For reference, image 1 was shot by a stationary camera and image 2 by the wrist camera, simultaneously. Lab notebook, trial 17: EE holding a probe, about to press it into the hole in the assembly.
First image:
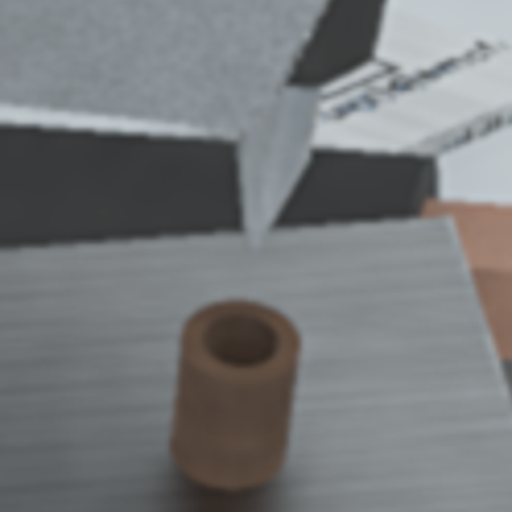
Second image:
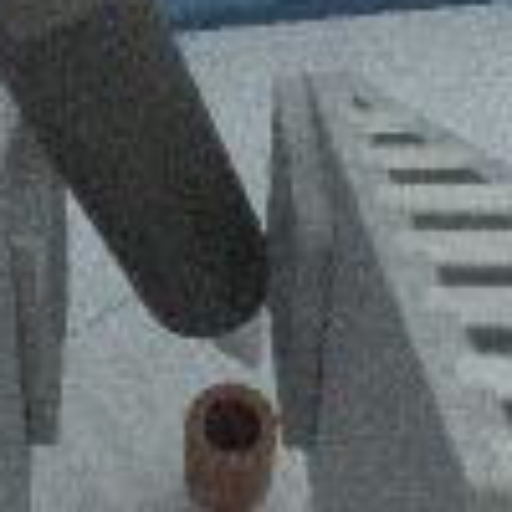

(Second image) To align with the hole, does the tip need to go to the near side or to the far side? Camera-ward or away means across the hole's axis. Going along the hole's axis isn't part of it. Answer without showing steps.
Near side
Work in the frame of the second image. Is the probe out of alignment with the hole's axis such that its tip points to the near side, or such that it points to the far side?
Far side
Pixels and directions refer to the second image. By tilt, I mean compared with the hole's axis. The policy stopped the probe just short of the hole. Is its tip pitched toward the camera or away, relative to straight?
Its tip is pitched away from the camera.
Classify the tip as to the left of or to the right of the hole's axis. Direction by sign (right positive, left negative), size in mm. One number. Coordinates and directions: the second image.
1.5
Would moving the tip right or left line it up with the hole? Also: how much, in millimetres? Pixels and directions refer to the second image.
Left, 1.5 mm
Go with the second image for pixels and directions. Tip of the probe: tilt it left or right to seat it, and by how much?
Left by 17°
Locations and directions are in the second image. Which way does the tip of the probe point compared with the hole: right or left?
Right
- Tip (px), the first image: (252, 248)
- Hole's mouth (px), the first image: (240, 340)
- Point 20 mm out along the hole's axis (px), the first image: (267, 117)
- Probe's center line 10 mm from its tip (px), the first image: (281, 112)
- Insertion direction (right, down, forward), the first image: [0.01, 0.68, 0.73]
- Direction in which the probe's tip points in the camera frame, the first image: [-0.12, 0.85, 0.52]
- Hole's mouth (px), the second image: (232, 424)
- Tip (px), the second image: (257, 365)
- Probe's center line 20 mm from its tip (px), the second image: (189, 242)
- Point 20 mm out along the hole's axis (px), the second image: (244, 311)
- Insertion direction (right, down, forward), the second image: [0.05, 0.64, 0.77]
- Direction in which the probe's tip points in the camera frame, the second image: [0.35, 0.60, 0.72]
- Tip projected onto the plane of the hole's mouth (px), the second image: (250, 419)
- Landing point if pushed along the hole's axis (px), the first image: (239, 357)
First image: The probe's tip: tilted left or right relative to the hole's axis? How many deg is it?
Left, 5 deg
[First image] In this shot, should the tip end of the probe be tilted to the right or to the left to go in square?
It should be tilted to the right.
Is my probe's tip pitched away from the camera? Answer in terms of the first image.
No.
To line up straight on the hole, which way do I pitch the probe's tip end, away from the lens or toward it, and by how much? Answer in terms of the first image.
Away from the lens, 17°
